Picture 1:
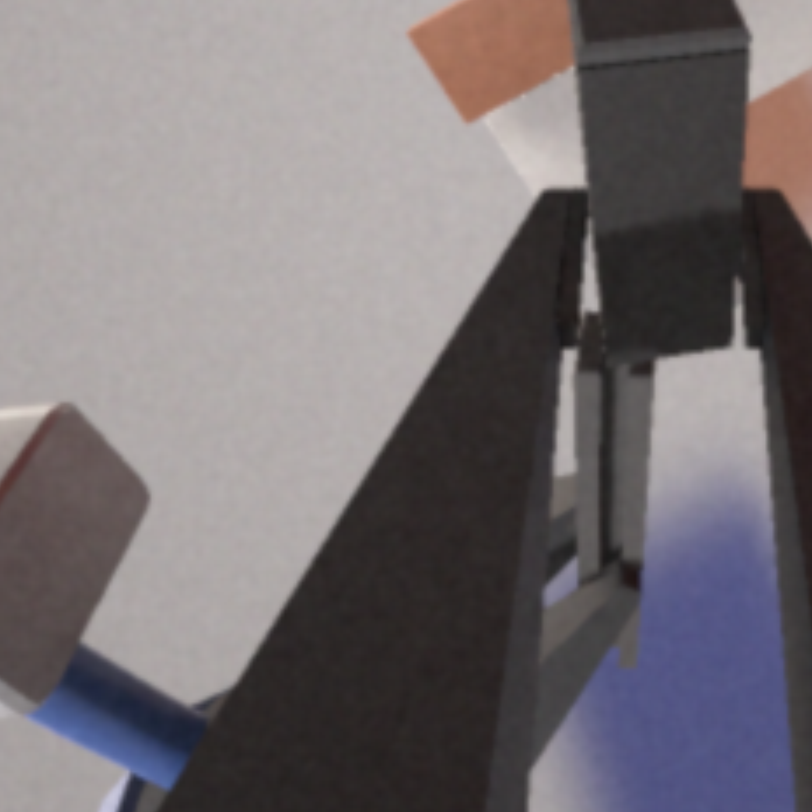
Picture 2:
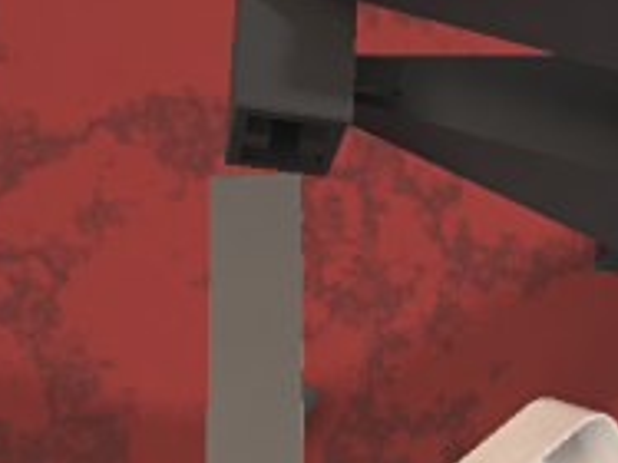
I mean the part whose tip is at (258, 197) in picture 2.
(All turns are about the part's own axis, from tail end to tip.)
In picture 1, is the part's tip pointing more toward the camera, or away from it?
toward
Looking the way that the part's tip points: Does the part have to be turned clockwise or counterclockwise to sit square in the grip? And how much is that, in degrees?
4 degrees clockwise
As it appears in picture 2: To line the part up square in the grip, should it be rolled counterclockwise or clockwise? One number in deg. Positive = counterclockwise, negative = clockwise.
-4
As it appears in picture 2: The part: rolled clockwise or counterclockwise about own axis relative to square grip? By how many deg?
4 degrees counterclockwise
